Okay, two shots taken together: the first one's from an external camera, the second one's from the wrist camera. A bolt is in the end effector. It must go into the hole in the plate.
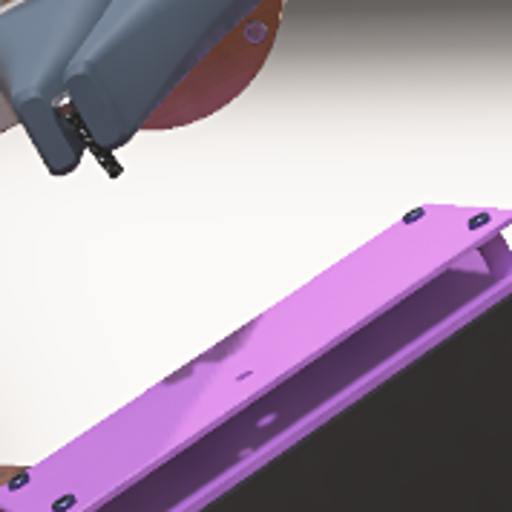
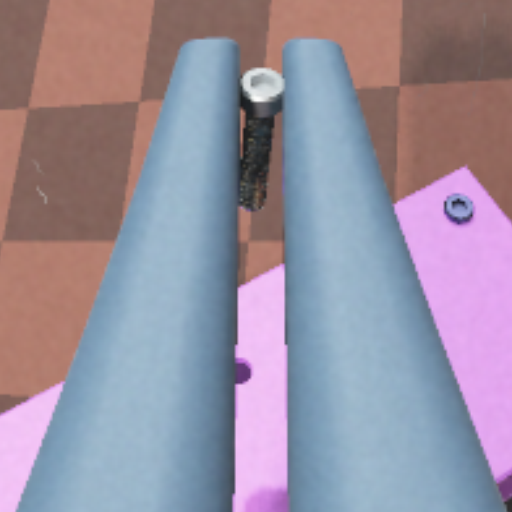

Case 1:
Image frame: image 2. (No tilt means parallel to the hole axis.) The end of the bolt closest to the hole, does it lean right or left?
It leans left.
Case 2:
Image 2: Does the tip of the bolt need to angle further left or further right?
Further right
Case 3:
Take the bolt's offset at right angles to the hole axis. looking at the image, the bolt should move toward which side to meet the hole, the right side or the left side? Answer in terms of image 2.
the left side
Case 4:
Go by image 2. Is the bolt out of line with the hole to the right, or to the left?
right
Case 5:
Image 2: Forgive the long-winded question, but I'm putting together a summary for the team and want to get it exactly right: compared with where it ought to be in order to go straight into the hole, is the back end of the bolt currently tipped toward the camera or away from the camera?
Away
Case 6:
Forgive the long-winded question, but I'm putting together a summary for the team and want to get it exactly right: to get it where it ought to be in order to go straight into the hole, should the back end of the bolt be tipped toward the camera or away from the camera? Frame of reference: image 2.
Toward
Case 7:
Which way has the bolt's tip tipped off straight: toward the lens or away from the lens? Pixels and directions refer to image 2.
Toward the lens, by 10°.
